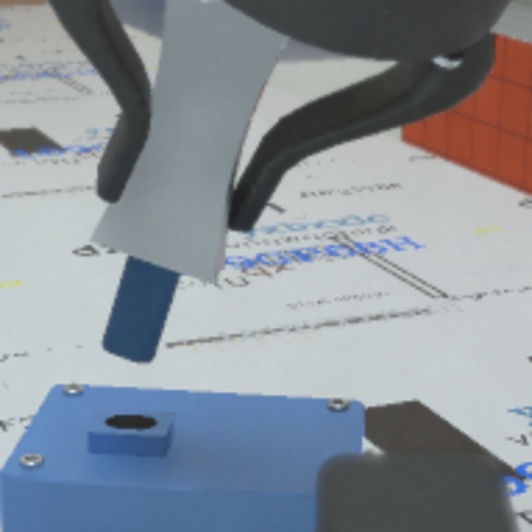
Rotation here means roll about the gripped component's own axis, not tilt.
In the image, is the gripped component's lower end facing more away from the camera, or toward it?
away

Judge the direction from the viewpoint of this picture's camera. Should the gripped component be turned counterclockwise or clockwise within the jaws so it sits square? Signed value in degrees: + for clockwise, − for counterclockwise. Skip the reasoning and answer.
-20

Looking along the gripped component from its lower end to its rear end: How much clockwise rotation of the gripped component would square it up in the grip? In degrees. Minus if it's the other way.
+20

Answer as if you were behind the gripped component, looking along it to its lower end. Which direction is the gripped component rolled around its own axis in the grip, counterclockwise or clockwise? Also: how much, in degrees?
clockwise, 20°
